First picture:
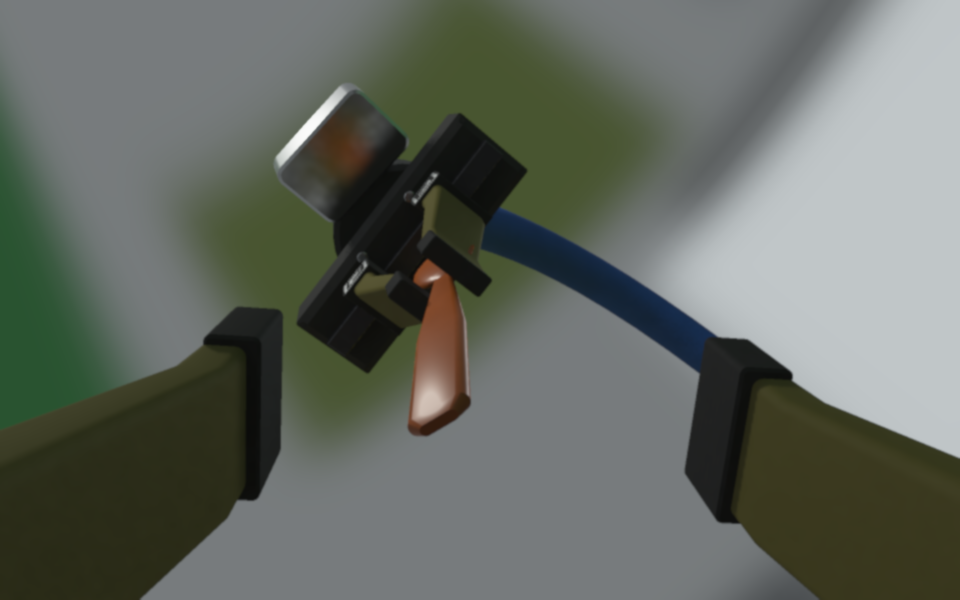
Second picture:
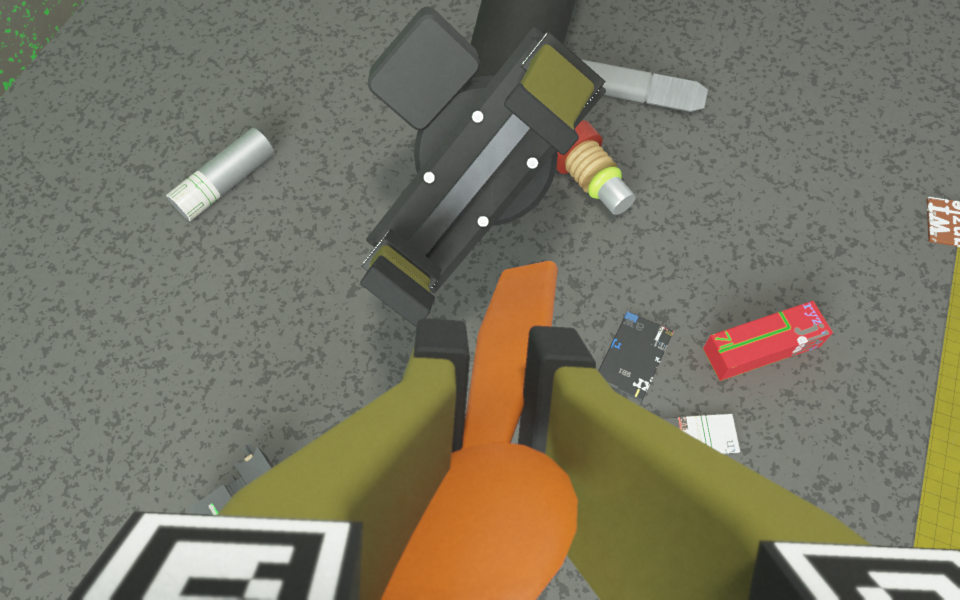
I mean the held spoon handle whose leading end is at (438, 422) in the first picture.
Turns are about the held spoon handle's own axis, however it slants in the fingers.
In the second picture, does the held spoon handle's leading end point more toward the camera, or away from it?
Away
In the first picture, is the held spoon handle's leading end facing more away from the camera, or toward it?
Toward
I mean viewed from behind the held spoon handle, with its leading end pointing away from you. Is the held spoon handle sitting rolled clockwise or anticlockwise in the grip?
Anticlockwise
